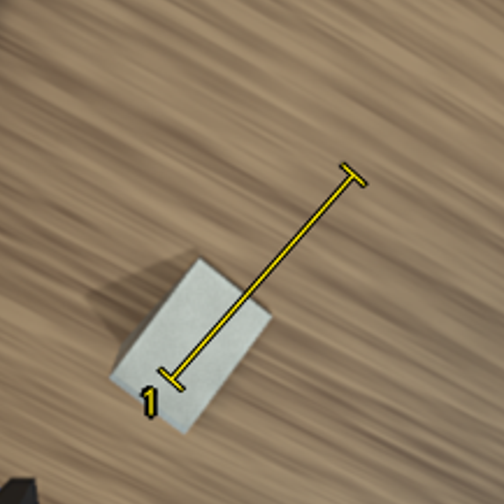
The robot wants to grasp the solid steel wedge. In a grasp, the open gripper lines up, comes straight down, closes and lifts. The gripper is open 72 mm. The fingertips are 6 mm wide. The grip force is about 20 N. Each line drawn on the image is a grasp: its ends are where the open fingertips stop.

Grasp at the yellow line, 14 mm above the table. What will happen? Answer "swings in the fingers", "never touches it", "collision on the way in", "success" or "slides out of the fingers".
collision on the way in
